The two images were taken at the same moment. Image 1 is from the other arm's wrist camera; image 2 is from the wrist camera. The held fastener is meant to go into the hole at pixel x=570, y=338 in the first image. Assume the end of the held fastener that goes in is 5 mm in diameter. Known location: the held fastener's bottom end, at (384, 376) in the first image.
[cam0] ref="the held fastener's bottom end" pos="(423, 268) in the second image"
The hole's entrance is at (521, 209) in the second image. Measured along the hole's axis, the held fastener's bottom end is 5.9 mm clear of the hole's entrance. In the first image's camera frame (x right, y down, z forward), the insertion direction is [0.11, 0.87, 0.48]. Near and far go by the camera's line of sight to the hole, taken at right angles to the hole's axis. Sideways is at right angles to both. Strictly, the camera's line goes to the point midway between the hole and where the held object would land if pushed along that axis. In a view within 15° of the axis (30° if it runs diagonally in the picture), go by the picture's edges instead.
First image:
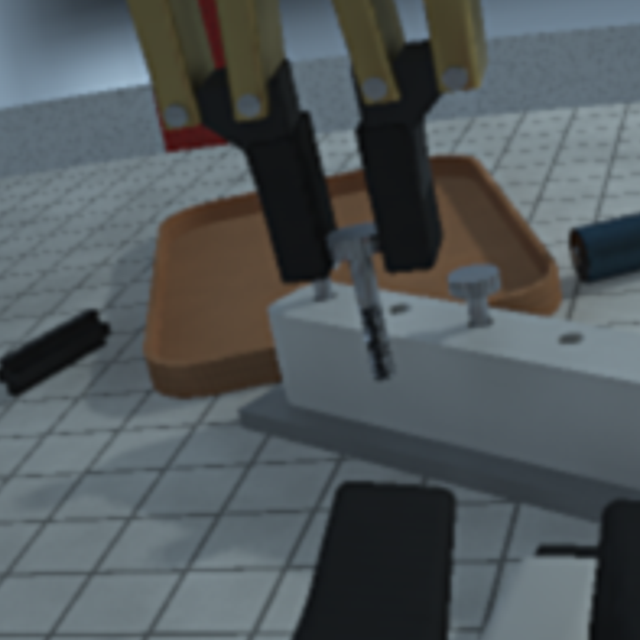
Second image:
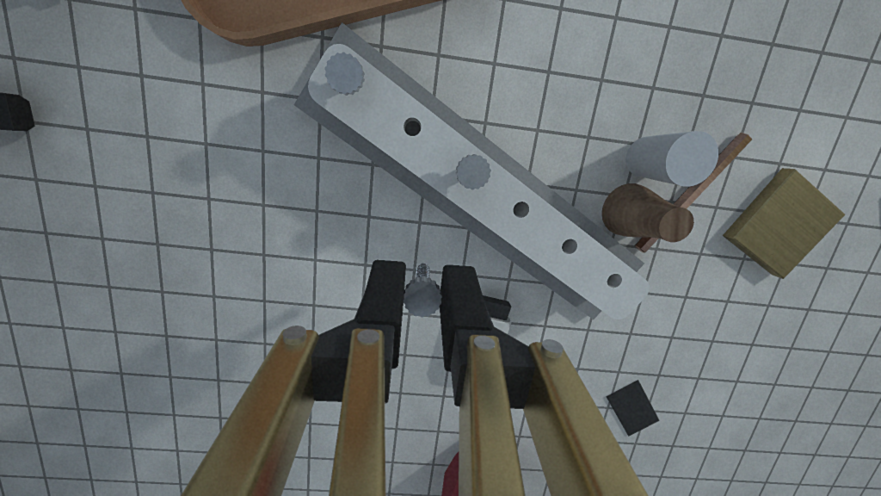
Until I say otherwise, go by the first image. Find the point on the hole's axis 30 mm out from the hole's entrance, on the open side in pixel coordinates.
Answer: (554, 212)
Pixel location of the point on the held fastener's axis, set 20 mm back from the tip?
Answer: (365, 287)
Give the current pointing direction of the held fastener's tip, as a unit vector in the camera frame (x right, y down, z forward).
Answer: [0.14, 0.89, 0.44]
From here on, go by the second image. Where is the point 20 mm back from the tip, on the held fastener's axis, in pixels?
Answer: (422, 286)
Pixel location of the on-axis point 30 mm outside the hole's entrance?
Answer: (547, 226)
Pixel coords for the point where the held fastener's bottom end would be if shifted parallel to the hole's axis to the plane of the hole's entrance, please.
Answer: (423, 264)
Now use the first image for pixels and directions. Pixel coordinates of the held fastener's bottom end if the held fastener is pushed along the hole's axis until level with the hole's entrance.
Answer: (389, 401)
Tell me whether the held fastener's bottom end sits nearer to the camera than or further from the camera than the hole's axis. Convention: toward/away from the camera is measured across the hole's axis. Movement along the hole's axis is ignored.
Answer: Nearer
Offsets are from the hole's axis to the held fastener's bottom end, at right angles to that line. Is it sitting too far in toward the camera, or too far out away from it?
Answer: Too far in toward the camera
